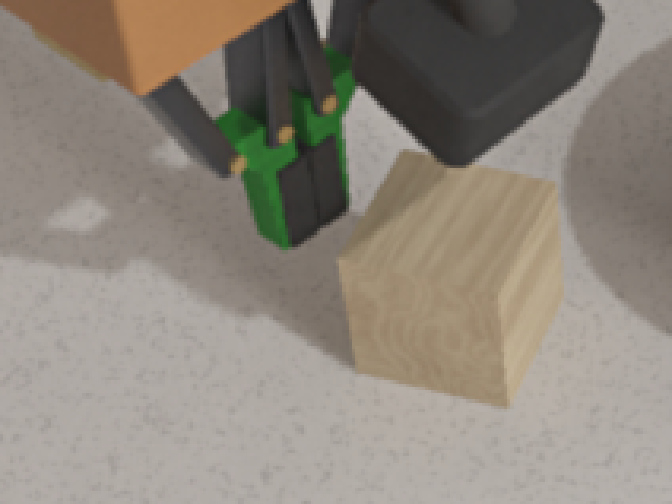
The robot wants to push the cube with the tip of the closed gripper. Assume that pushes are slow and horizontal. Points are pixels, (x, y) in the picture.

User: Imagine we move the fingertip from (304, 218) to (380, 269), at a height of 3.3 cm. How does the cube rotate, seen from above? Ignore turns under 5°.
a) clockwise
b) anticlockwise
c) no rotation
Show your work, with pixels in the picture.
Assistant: In the picture, it goes mostly right.
The center of mass is at (455, 278). Projected to the push's height, it's at (451, 246).
The push's line passes below the center of mass.
Pushing right, below the center of mass, turns it counterclockwise.
Answer: b
